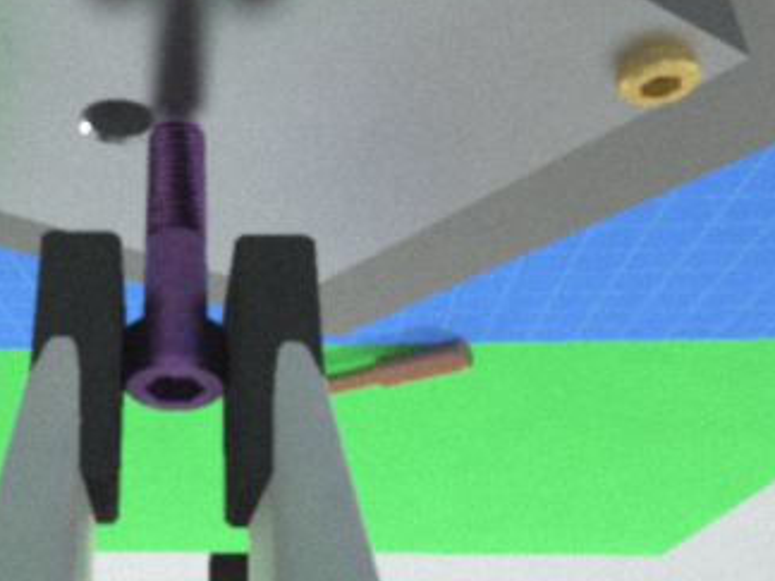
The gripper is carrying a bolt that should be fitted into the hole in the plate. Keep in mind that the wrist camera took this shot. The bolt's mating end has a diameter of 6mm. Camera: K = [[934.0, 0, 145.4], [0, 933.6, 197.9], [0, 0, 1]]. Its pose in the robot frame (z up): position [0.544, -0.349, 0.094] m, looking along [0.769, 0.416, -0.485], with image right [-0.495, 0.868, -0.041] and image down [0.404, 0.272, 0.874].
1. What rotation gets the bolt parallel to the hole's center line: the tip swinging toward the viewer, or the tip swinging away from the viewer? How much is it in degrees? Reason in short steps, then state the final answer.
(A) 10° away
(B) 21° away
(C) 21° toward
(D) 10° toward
If it were straight, the bolt would be seen about 57° from end-on
It's seen about 47° from end-on
Its tail end leans 57 - 47 = 10° toward the viewer, so its tip points away from the viewer
=> D
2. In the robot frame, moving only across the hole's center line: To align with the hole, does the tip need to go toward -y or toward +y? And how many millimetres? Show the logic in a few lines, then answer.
Move to the right ≈ -6.0 mm, along [-0.47, 0.88, 0.00]
Move away from the viewer ≈ 0.7 mm, along [0.88, 0.47, 0.00]
y: -6.0 × 0.88 + 0.7 × 0.47 = -5.0 mm
=> -y, 5.0 mm
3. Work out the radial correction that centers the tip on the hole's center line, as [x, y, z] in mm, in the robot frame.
[3.4, -5.0, 0.0]
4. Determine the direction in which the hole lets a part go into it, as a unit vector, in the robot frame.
[0.00, 0.00, -1.00]
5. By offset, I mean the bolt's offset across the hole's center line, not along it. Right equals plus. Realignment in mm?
-6.0 mm
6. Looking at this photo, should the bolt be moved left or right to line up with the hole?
It should be moved left.
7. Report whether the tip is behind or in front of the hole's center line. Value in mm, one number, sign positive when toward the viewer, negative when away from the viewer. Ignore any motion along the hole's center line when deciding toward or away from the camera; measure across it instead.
0.7
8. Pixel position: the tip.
[176, 135]
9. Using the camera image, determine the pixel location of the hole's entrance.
[119, 122]
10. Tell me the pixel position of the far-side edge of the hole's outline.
[119, 141]
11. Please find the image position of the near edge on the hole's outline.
[119, 102]
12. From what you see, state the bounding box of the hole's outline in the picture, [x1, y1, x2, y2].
[83, 102, 154, 142]
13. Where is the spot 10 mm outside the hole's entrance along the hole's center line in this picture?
[113, 206]
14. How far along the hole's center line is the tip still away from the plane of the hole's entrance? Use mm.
1.7 mm
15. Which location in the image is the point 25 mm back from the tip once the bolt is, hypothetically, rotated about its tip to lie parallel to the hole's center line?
[170, 369]
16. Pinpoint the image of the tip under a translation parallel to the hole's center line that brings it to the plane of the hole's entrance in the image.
[177, 122]
